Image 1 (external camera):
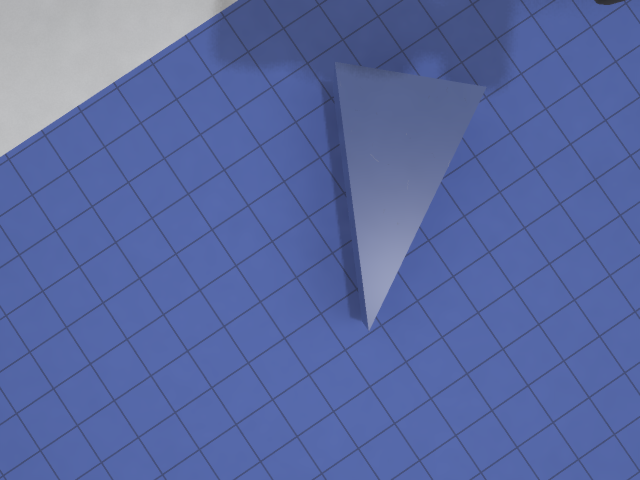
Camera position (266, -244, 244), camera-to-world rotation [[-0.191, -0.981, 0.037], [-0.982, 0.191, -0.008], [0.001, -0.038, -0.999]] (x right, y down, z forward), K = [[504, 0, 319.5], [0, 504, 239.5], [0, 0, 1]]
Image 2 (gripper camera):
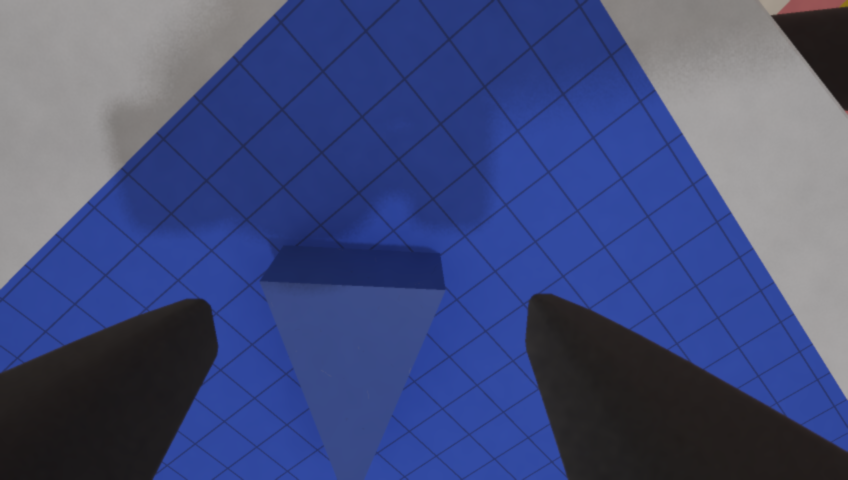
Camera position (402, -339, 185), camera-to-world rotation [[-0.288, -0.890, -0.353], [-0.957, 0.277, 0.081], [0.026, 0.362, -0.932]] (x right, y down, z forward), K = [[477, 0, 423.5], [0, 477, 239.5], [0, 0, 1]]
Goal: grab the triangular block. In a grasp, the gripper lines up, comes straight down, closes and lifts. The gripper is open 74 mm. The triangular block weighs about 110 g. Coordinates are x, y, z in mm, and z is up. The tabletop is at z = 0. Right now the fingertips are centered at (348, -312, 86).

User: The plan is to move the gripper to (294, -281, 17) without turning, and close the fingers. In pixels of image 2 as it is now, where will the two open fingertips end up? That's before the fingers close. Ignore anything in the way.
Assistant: (264, 365) and (442, 362)

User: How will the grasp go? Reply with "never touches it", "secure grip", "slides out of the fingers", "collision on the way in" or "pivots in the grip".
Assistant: secure grip
